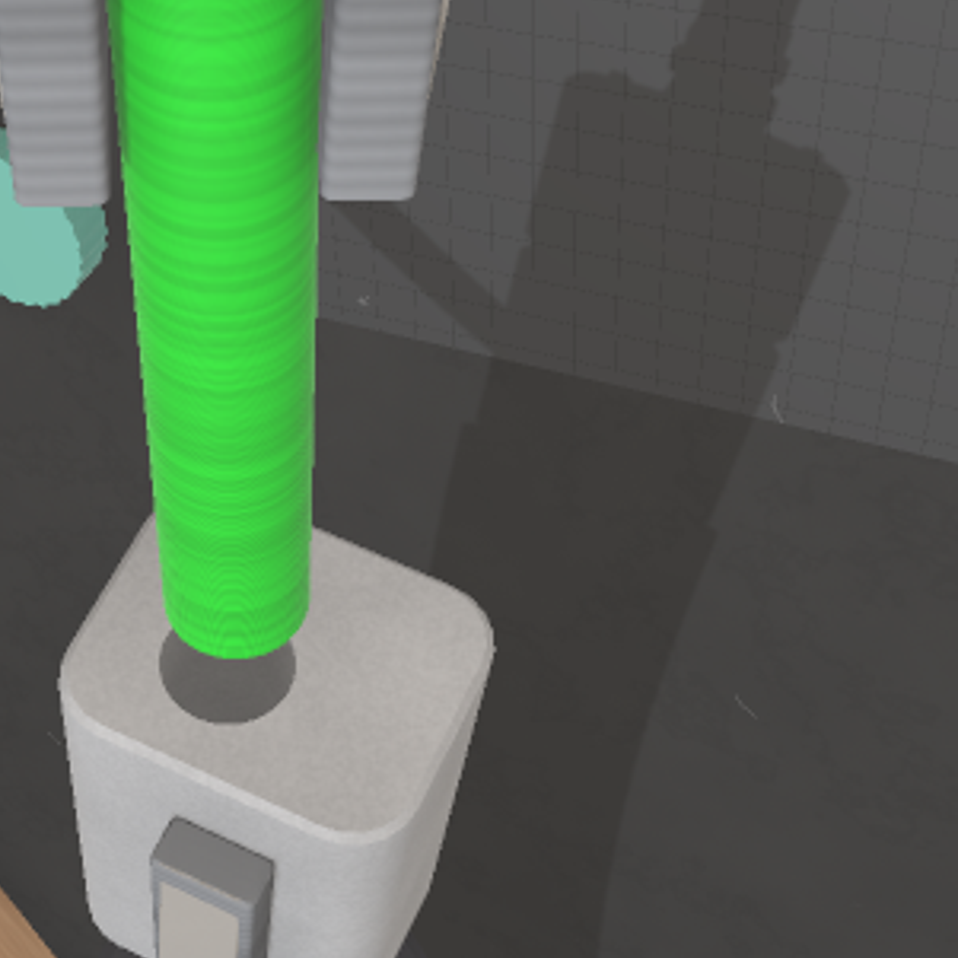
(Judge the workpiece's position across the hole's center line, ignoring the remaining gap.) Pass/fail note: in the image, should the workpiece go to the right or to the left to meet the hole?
To the left
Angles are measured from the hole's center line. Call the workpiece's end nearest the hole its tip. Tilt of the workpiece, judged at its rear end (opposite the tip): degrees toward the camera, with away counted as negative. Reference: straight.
-3°
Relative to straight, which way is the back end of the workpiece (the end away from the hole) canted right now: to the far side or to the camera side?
Far side
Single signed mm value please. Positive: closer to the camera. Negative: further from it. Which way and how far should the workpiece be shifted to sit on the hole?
-9
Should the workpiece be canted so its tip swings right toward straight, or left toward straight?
Left
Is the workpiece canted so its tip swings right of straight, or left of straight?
Right
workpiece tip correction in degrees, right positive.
-2
